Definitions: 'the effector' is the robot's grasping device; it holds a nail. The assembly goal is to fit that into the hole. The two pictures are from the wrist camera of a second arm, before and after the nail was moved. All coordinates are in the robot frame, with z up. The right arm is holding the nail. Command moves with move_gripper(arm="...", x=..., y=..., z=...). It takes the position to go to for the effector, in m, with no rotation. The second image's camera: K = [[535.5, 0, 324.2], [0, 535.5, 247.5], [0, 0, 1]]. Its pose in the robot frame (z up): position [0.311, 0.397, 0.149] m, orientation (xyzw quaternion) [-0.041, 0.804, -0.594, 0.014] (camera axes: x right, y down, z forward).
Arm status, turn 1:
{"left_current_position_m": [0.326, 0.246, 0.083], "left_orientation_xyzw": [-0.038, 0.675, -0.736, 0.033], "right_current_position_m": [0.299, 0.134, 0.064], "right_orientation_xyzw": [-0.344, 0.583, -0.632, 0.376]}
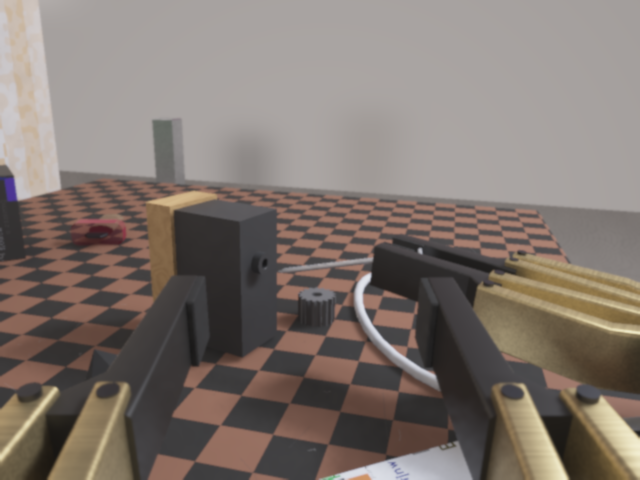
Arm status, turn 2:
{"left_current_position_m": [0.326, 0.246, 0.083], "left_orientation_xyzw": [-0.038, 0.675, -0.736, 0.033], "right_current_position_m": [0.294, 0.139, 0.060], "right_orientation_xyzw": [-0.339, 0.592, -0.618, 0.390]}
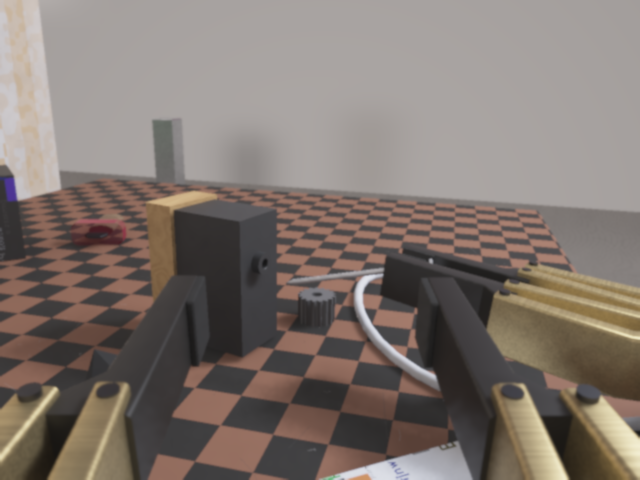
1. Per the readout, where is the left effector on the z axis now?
0.083
